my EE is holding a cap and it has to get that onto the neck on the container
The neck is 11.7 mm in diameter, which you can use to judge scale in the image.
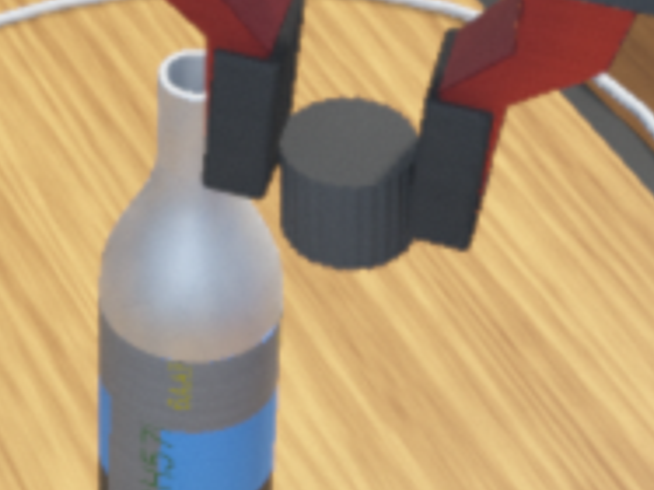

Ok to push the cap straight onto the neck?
No. Tilt the cap's rear end 3 degrees right, pivoting on its leading end. Shift the cap 23 mm left and 32 mm farther from the camera. Then slide it straight on.
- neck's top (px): (196, 73)
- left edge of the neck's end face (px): (158, 71)
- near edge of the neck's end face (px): (194, 98)
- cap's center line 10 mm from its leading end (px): (348, 172)
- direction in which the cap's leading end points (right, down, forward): [0.12, 0.82, 0.56]
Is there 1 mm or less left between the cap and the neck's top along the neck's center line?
yes
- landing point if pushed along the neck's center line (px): (348, 228)
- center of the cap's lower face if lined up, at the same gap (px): (196, 70)
